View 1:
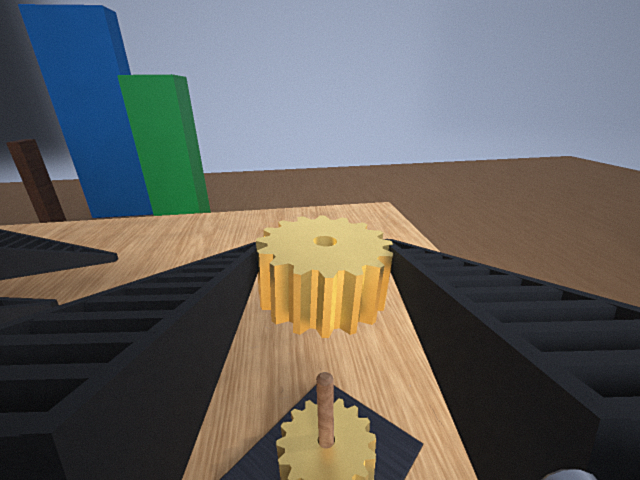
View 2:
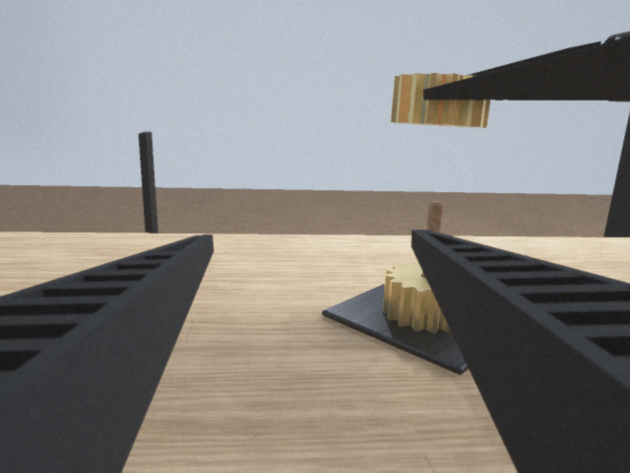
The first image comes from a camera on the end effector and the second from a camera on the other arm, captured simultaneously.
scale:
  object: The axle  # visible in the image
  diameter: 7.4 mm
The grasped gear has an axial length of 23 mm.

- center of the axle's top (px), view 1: [324, 376]
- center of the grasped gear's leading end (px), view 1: [322, 293]
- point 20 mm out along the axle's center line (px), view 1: [323, 339]
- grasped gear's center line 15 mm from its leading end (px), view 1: [324, 259]
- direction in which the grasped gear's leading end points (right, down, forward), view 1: [-0.05, 0.89, 0.45]
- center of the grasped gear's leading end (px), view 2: [437, 125]
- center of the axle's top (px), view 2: [436, 201]
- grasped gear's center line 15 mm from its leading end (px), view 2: [440, 94]
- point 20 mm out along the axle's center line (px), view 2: [440, 164]
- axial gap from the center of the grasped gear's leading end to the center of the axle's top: 40 mm
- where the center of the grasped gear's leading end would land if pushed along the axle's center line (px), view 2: [429, 201]
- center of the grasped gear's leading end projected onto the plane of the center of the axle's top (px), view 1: [324, 369]
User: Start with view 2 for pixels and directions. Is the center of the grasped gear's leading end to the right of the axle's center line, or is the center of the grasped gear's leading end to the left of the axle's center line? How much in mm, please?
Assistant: 3 mm left
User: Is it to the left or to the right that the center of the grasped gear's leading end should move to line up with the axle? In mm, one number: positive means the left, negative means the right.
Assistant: -3
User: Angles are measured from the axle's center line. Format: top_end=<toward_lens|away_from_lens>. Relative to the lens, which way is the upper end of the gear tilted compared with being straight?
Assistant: top_end=away_from_lens
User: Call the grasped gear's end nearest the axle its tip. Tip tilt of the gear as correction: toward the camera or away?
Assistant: As correction, the tip should be tilted 4° away from the camera.
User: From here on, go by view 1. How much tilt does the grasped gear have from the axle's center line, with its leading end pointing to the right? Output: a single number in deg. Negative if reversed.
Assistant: -4
